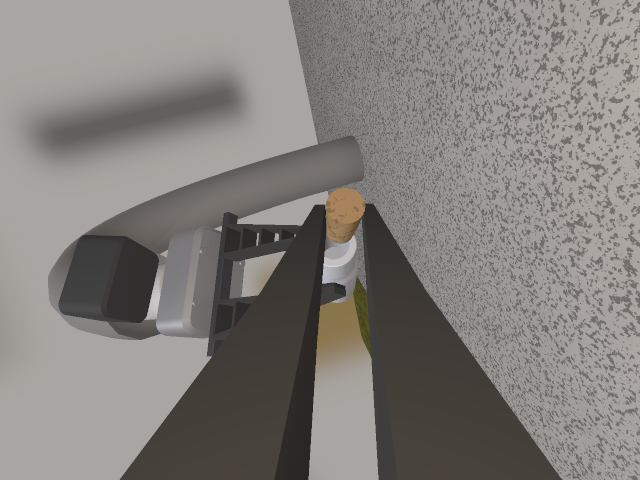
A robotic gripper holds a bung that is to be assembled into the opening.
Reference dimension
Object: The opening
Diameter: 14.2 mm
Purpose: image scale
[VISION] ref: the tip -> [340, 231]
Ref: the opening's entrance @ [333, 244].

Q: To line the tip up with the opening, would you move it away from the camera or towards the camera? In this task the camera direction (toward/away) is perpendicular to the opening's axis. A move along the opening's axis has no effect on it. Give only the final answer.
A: towards
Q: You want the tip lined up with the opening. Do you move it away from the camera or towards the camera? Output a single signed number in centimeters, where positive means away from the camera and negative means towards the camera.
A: -0.34
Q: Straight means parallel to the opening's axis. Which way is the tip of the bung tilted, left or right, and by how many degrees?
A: Left, 5.0 degrees
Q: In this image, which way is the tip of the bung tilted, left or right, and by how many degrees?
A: Left, 5.0 degrees
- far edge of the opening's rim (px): [332, 229]
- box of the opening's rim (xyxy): [318, 229, 349, 259]
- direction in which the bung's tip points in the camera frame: [-0.02, 0.35, 0.94]
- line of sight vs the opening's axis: 18.6°
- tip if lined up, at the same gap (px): [333, 238]
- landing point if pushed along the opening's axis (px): [340, 236]
